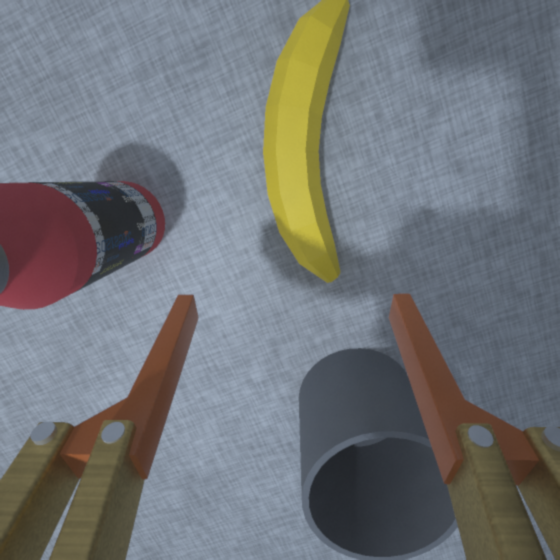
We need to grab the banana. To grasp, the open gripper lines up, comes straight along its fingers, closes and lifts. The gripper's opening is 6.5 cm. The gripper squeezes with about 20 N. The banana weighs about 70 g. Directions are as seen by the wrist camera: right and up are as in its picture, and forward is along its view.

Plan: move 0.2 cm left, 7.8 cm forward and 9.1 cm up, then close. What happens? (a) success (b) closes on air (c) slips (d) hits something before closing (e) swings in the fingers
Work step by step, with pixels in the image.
Open fingertips: [225, 133] and [342, 131]
Their height above the table: 1.0 cm
Way in: clear.
The fingers overlap it by 2.0 cm from their tips.
Width at the pads: 3.1 cm
Once gripped, the pads press on it head-on.
Weight: about 70 g
Center of mass: [301, 151]
The pads can hold that.
Answer: a

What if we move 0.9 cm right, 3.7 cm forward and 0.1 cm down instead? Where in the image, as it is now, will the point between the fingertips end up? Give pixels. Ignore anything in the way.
[310, 301]

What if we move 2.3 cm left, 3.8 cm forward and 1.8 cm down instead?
[237, 341]
